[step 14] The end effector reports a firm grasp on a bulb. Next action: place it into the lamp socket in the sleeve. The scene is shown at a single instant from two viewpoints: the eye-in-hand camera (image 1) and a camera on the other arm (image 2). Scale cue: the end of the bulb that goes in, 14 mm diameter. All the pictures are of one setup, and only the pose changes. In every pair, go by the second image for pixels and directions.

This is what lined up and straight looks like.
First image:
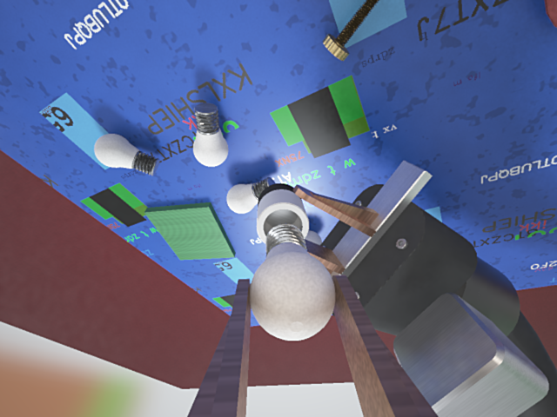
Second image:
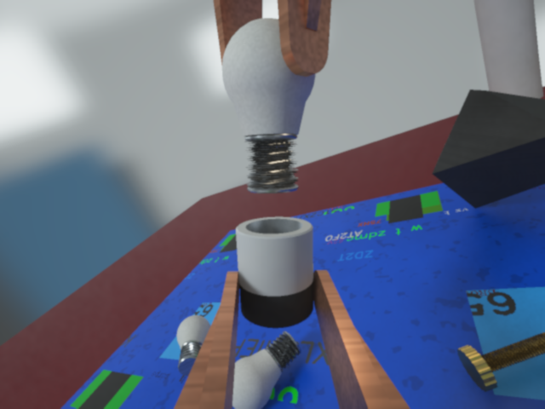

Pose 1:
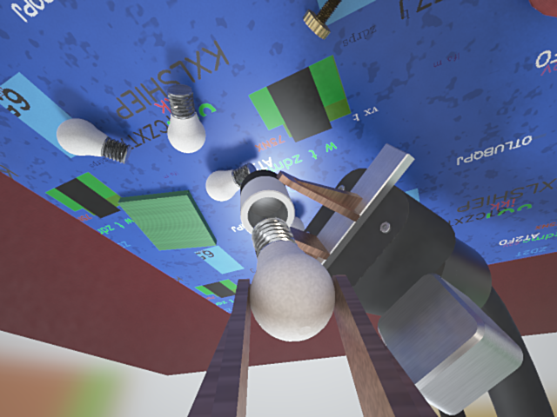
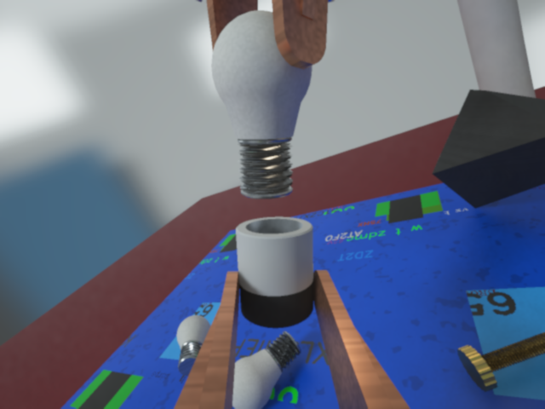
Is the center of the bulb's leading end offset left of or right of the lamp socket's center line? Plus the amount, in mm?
left, 2 mm

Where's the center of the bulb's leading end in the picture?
[266, 192]

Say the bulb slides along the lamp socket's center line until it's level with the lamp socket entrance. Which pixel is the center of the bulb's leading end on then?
[268, 226]

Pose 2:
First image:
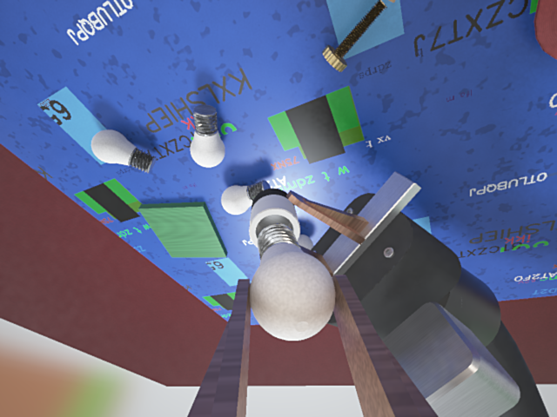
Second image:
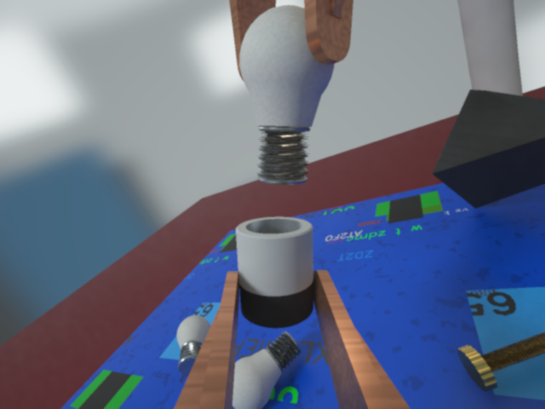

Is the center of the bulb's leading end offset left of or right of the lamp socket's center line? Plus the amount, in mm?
right, 3 mm

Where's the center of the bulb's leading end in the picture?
[282, 180]

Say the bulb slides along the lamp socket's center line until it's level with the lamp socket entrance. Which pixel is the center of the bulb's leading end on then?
[283, 223]

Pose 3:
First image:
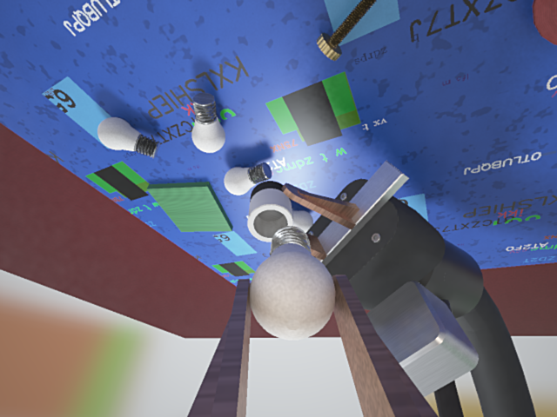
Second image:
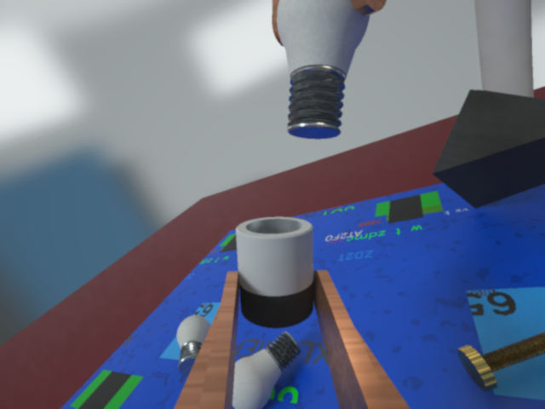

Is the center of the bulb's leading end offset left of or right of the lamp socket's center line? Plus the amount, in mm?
right, 11 mm

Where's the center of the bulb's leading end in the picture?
[313, 133]

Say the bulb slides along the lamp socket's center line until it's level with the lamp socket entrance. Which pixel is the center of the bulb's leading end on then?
[314, 224]

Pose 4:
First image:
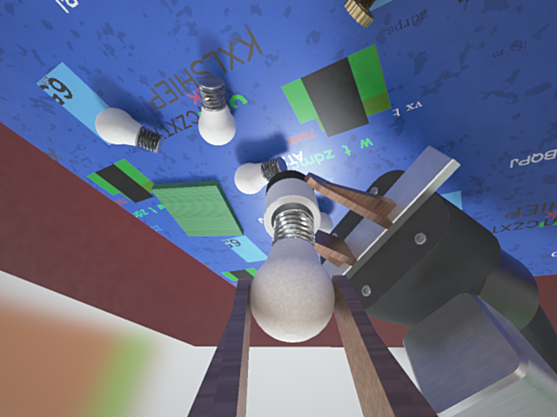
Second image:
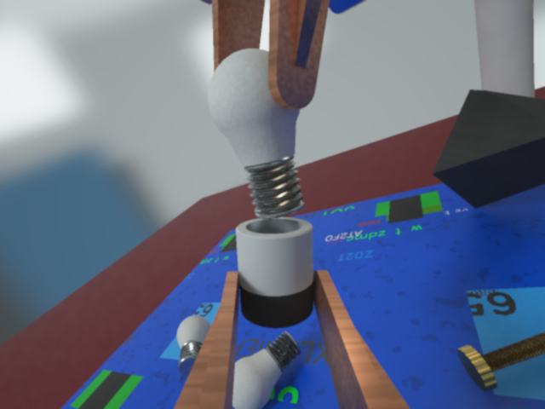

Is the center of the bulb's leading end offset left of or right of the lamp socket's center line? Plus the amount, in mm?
right, 2 mm

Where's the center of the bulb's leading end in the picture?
[280, 210]

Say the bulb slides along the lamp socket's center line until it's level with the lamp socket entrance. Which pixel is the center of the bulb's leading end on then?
[280, 224]

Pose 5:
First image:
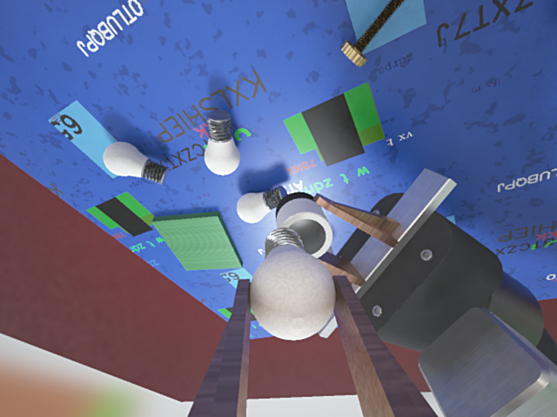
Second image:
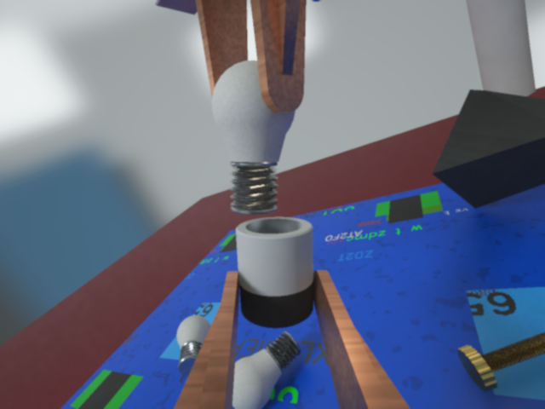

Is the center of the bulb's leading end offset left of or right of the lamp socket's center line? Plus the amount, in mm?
left, 5 mm

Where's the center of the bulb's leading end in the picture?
[254, 209]

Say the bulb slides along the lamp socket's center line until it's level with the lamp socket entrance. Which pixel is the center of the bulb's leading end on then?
[254, 220]
